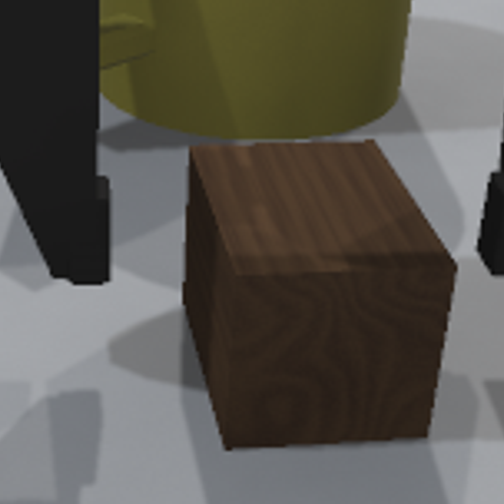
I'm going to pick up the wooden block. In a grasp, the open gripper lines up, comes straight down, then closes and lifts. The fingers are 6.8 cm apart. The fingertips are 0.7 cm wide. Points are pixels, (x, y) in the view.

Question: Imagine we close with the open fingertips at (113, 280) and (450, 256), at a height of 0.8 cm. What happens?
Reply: It's held firmly, and lifts cleanly.
